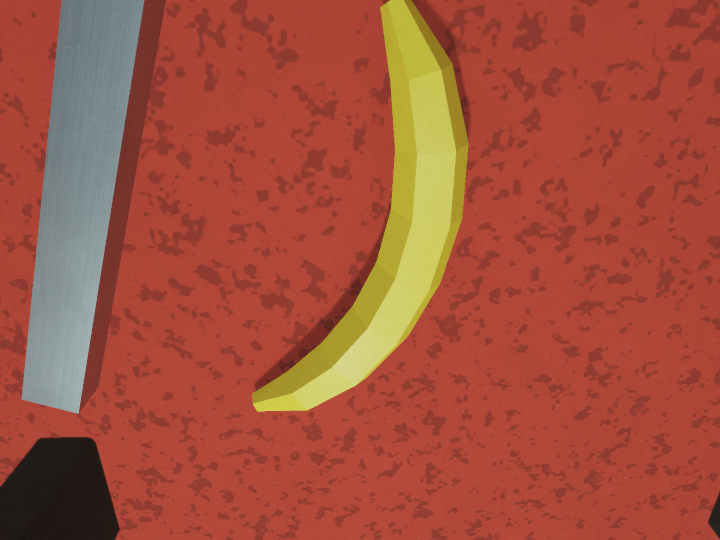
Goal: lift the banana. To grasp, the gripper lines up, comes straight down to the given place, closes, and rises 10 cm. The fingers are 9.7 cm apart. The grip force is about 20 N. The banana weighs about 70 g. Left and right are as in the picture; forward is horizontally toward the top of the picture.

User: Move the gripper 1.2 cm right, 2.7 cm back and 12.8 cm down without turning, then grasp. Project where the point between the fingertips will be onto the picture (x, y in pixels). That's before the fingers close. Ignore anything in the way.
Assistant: (406, 284)

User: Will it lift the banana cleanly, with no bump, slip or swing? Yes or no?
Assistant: Yes

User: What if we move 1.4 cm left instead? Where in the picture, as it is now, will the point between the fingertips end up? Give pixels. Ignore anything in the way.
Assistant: (327, 483)

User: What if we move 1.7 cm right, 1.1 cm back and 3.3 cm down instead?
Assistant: (474, 401)

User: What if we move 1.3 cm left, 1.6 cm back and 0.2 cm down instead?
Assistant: (340, 537)

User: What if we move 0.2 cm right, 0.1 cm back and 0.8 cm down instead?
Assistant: (423, 447)

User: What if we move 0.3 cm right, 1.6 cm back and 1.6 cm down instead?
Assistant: (418, 480)

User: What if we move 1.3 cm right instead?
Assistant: (501, 481)

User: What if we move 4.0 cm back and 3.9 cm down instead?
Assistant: (393, 475)

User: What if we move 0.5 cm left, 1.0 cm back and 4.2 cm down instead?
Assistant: (376, 376)
